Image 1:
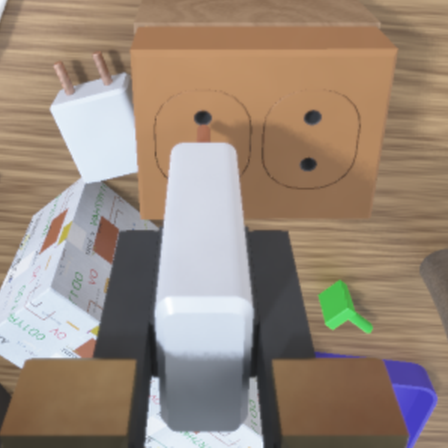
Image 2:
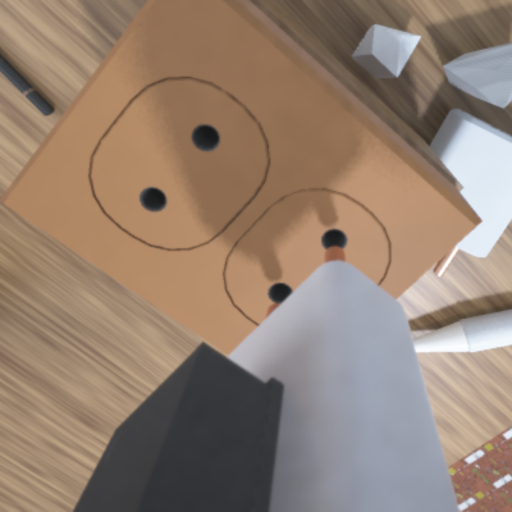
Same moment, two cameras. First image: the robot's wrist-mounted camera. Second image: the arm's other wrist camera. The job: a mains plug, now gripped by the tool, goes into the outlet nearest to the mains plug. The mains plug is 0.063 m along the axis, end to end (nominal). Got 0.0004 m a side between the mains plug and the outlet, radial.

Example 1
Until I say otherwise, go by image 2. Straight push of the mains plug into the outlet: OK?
Yes. It's lined up and straight, so push it straight in.

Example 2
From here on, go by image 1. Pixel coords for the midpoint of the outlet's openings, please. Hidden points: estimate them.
[202, 142]

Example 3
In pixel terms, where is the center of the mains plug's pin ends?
[203, 154]

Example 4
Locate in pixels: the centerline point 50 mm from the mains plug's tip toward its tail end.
[203, 306]

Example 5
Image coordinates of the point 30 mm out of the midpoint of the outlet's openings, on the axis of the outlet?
[203, 212]

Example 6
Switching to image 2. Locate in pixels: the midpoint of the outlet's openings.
[306, 267]

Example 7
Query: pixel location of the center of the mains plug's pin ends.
[305, 282]

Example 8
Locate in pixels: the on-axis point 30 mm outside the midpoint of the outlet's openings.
[296, 386]

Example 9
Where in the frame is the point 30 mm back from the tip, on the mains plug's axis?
[293, 423]

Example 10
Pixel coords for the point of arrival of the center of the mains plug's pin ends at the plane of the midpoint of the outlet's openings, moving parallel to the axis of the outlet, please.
[306, 266]

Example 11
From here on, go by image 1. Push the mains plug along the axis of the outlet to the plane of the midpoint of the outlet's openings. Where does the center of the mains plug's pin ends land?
[203, 142]
